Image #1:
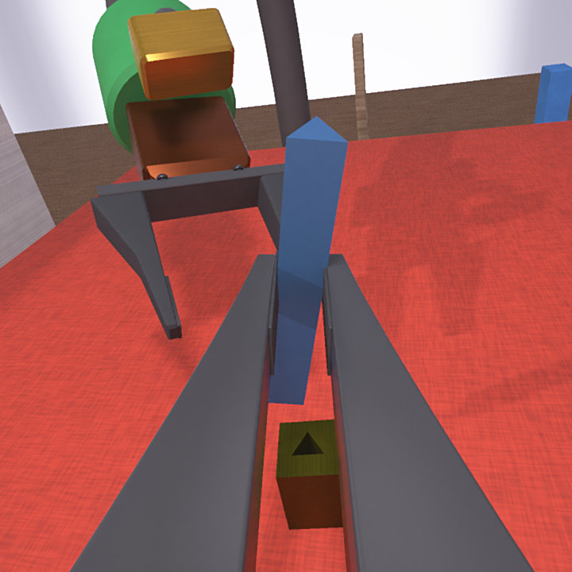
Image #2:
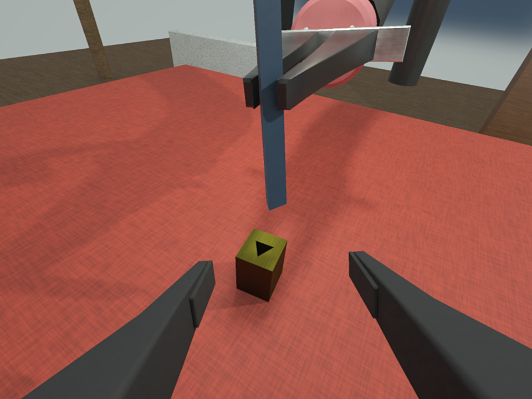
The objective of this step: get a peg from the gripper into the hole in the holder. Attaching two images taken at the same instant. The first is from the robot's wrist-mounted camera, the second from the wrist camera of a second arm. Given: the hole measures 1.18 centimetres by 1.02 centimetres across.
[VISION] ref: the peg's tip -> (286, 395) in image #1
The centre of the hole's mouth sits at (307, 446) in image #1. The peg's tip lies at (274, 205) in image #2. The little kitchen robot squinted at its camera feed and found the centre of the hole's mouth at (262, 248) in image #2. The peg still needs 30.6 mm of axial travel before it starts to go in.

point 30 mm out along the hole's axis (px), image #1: (296, 387)
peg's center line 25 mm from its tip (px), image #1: (292, 347)
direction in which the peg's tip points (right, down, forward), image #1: [-0.06, 0.71, 0.70]
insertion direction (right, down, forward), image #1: [0.14, 0.84, 0.53]
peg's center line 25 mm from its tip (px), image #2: (271, 156)
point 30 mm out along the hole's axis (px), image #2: (265, 208)
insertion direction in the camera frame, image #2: [-0.06, 0.77, 0.64]
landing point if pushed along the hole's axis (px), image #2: (270, 245)
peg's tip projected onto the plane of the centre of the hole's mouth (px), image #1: (299, 456)

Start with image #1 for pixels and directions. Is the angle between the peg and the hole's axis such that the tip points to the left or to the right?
left

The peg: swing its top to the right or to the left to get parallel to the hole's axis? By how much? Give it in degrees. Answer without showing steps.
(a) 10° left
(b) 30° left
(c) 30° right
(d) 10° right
a

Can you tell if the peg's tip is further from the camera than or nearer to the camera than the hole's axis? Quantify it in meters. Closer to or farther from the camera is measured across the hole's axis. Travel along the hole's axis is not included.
0.0032 m nearer

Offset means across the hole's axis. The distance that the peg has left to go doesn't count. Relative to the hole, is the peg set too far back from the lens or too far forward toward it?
Too far forward toward the lens, 3.2 mm.

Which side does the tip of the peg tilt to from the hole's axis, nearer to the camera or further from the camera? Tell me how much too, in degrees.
14° further

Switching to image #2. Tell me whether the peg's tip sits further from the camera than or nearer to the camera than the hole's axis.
further

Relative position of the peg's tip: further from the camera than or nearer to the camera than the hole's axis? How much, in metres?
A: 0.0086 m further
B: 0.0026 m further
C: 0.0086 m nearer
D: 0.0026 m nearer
B

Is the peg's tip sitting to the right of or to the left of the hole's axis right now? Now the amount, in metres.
0.0042 m right
